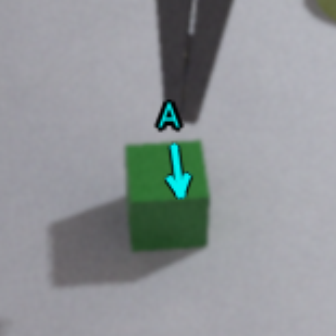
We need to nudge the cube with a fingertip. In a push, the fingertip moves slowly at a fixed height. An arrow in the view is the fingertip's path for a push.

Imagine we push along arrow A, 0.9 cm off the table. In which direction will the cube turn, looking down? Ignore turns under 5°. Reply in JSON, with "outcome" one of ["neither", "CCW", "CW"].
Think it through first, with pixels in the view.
The push goes from (174, 146) to (180, 194).
In the view, it goes mostly down.
The center of mass is at (166, 196). Projected to the push's height, it's at (166, 208).
The push's line passes right of the center of mass.
Pushing down, right of the center of mass, turns it clockwise.
Answer: {"outcome": "CW"}
